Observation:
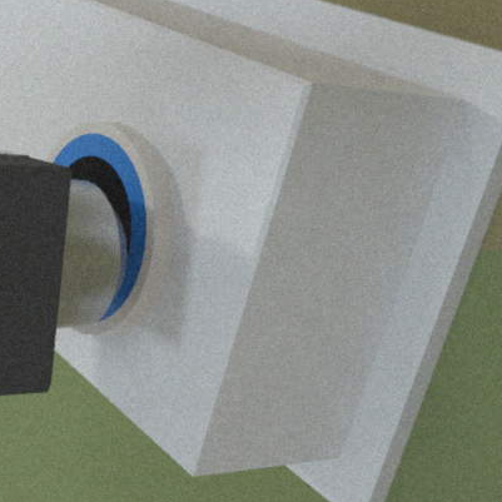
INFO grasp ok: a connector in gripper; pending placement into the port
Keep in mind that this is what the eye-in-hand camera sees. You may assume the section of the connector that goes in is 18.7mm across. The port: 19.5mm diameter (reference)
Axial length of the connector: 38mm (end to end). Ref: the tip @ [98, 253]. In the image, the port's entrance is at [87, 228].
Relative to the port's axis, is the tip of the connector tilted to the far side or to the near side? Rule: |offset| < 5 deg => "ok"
ok
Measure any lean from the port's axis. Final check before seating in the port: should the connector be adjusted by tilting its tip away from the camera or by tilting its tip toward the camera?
It should be adjusted by tilting its tip 3° away from the camera.
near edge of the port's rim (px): [131, 227]
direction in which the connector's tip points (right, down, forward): [0.90, 0.00, 0.44]
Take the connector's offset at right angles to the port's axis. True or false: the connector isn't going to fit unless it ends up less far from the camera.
False
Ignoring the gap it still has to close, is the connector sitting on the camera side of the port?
Yes
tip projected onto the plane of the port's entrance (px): [112, 253]
